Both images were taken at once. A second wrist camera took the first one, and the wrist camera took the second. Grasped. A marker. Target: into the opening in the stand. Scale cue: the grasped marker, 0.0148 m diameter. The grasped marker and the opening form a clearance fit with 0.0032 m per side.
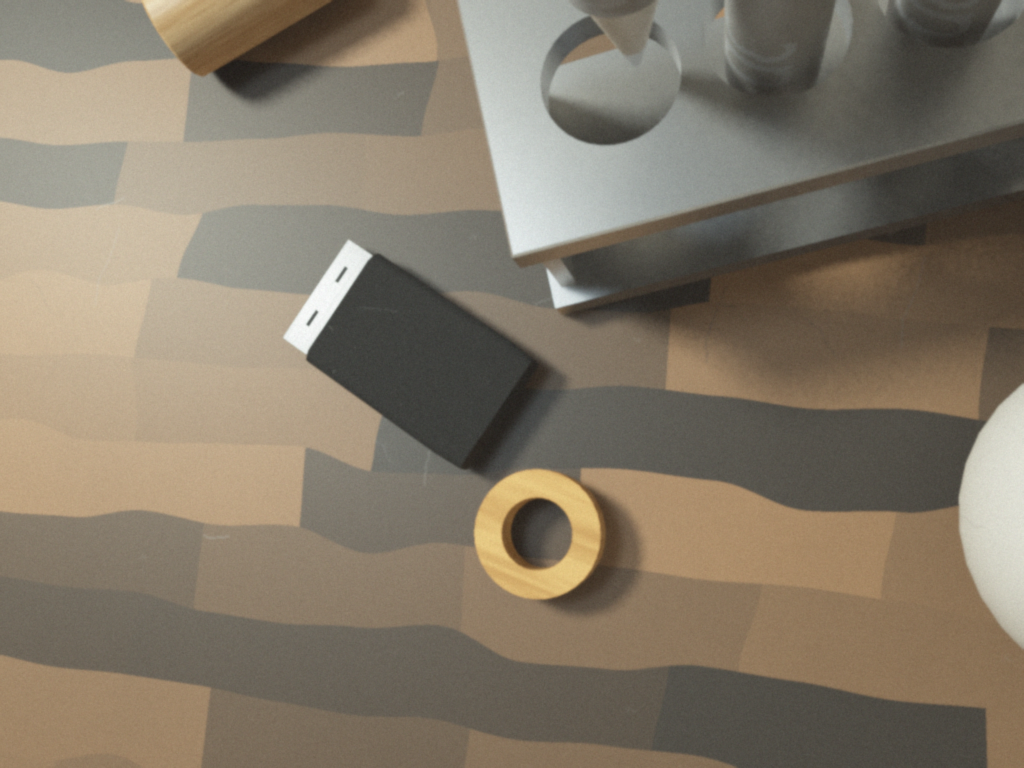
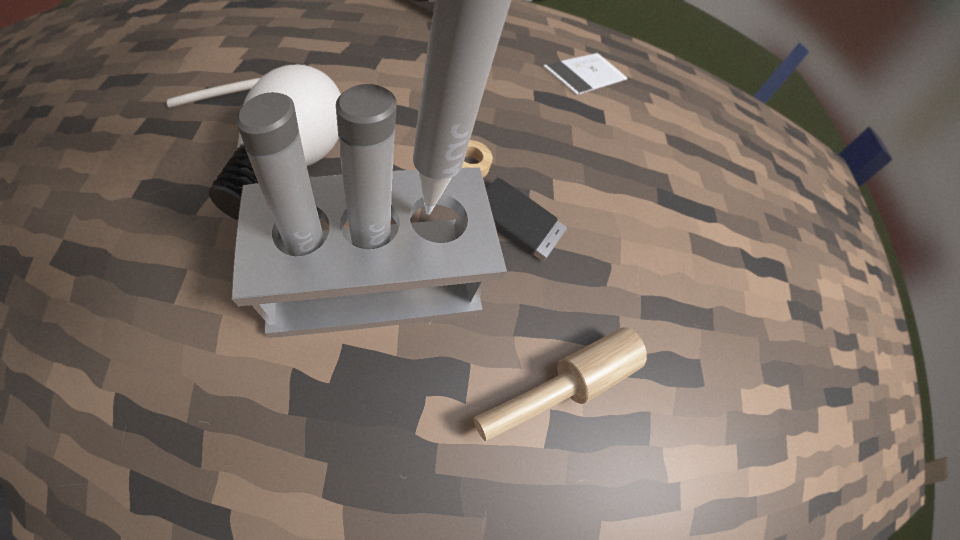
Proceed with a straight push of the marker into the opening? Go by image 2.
Not yet. Move the marker 4 mm right. Then slide it straight in.
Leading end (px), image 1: (635, 62)
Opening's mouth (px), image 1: (609, 77)
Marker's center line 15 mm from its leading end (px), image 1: (625, 12)
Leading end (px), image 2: (428, 212)
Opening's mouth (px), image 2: (439, 217)
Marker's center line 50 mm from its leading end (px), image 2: (449, 103)
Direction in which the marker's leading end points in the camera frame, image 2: [-0.21, 0.43, 0.88]
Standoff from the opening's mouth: 3 mm
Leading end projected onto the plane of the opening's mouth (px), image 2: (427, 217)
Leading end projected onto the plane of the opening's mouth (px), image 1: (637, 71)
